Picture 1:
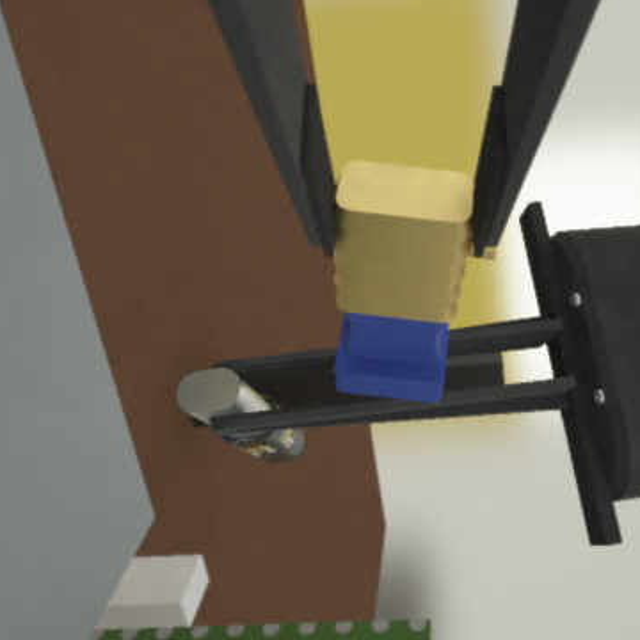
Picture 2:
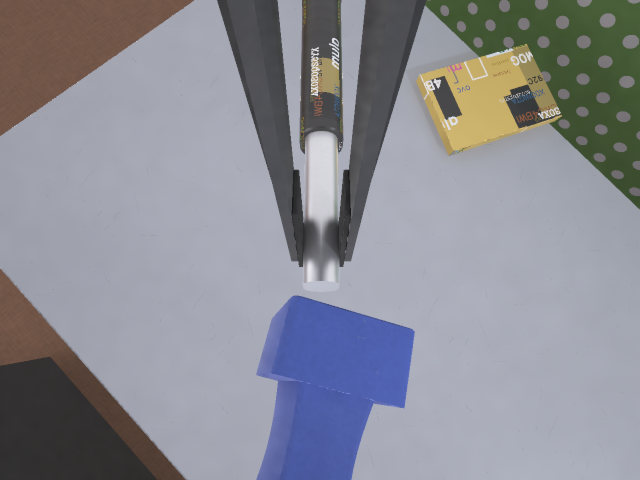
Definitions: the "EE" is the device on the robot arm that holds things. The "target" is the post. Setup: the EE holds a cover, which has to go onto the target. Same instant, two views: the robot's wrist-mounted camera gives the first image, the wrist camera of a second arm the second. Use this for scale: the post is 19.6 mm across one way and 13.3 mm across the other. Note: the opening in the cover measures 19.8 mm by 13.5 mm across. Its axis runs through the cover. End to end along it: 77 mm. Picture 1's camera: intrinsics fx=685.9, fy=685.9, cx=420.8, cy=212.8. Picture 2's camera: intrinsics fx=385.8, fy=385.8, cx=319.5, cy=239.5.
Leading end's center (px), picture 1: (392, 360)
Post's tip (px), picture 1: (208, 390)
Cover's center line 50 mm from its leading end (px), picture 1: (400, 264)
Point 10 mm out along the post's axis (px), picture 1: (199, 384)
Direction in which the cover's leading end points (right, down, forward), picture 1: [-0.07, 0.62, 0.78]
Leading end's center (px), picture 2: (334, 323)
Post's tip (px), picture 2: (321, 286)
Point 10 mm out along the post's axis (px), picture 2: (321, 314)
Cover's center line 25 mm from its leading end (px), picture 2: (304, 456)
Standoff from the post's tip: 19.7 mm
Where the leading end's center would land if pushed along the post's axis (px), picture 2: (333, 234)
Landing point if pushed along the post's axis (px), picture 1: (393, 374)
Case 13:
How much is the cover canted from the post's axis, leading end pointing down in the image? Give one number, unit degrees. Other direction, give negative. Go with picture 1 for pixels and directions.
13.6
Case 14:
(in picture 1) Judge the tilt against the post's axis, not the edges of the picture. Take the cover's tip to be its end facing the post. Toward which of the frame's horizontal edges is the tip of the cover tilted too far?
Toward the bottom edge
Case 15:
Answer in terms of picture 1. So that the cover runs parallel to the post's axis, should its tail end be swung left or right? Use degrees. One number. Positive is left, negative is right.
2.7
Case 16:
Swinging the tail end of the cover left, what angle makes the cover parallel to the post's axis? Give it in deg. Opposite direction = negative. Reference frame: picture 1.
2.7
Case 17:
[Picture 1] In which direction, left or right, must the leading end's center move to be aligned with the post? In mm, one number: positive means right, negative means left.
-57.9
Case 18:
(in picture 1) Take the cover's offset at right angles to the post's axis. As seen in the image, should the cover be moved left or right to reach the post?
Left
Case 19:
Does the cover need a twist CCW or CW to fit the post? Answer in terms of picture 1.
It needs a 13.9° twist CCW.
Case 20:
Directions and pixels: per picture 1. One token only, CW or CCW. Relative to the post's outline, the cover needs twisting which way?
CCW
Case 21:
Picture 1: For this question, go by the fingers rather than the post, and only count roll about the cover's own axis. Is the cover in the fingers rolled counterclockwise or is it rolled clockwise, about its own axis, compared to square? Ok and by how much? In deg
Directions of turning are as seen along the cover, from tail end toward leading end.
Clockwise, 6.1°
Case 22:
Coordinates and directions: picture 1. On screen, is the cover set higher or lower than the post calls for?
higher
